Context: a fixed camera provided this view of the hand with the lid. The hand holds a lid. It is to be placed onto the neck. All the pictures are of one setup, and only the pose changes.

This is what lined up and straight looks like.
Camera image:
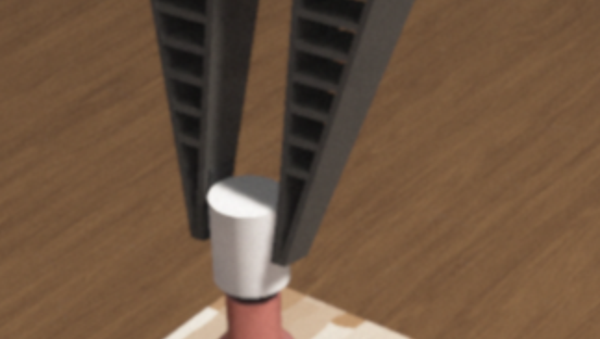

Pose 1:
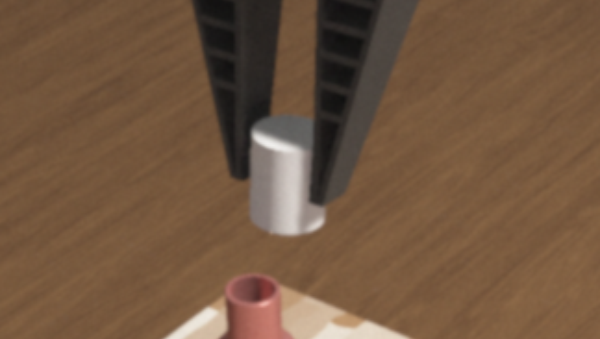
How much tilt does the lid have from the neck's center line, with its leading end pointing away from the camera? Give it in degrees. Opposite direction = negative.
-2
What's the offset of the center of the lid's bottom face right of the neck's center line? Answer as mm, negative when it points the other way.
11.0
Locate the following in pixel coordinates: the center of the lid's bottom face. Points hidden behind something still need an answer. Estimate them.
(287, 216)

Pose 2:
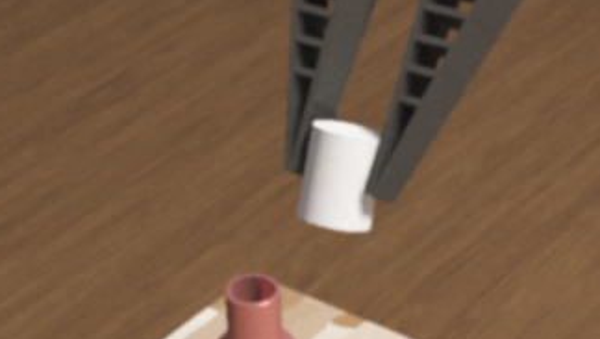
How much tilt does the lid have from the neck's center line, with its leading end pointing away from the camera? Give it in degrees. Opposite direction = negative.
-21
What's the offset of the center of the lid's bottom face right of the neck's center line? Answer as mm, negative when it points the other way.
24.1
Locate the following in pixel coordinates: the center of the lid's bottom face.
(333, 221)

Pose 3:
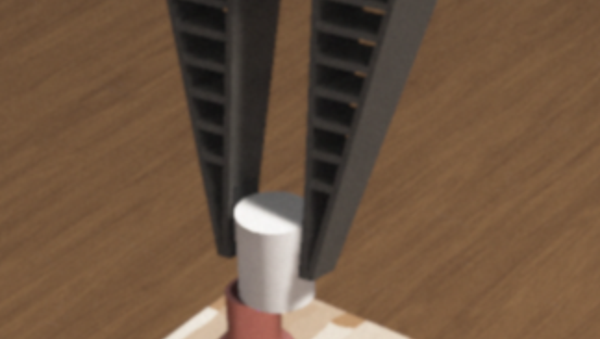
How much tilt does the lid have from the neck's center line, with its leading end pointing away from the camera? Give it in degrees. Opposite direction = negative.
0
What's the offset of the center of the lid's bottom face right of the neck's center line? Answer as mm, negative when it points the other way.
7.1
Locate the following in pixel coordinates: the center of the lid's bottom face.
(277, 292)

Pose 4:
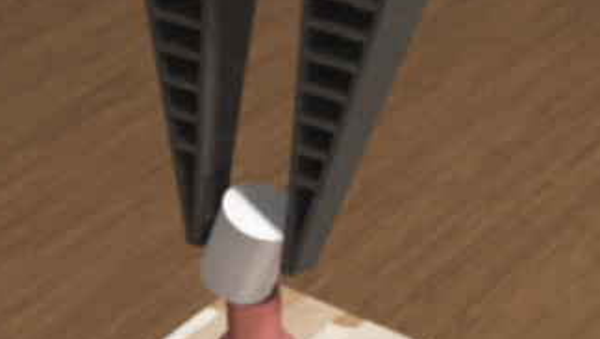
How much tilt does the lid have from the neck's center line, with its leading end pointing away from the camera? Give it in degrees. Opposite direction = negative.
12
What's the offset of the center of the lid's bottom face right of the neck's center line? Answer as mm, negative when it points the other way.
-4.5
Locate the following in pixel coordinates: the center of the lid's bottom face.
(236, 276)

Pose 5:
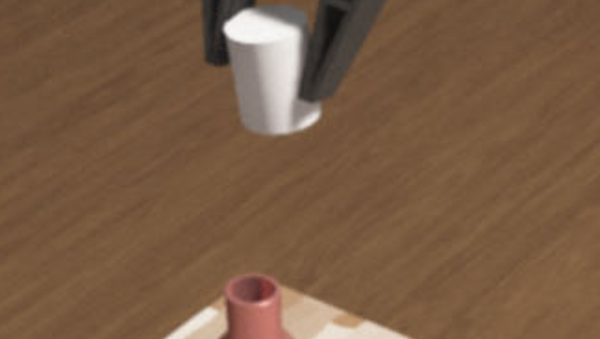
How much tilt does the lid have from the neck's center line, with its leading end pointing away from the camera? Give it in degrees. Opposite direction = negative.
-2
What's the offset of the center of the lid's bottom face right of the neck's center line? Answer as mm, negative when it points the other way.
10.2
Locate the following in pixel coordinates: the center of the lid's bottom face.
(281, 114)

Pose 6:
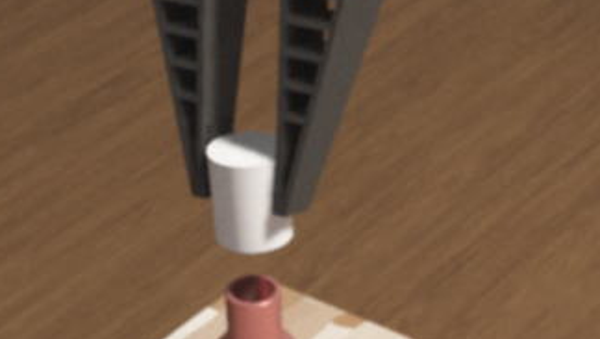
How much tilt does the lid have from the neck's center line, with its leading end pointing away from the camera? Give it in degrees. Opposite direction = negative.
-5
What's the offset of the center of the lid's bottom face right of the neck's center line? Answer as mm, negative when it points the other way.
1.4
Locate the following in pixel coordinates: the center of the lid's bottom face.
(254, 234)

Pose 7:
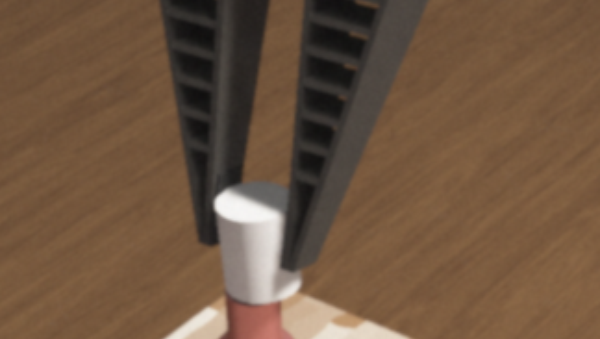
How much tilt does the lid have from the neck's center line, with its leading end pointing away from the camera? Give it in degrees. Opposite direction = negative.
-2
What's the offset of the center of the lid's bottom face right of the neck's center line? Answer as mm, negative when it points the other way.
3.2
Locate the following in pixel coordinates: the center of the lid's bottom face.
(263, 283)
